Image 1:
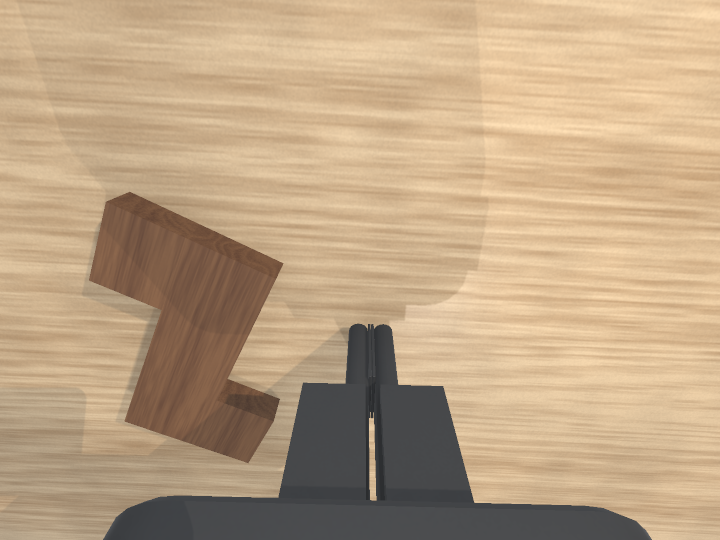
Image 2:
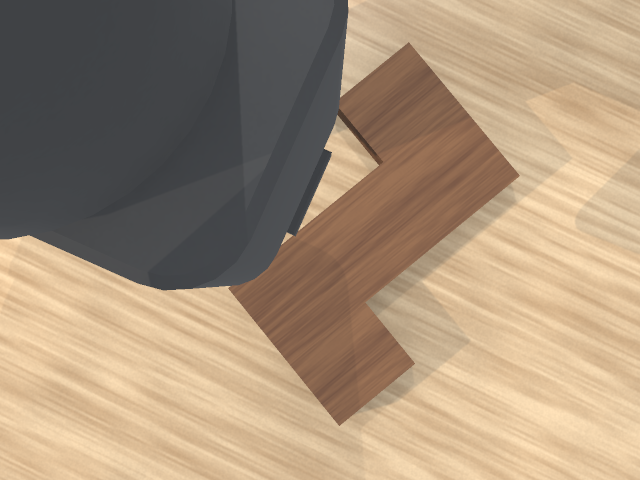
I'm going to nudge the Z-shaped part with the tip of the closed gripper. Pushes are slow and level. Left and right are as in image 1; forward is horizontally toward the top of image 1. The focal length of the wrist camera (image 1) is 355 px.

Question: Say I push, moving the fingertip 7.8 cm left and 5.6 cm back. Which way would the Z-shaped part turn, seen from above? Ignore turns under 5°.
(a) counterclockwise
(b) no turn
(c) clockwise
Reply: c
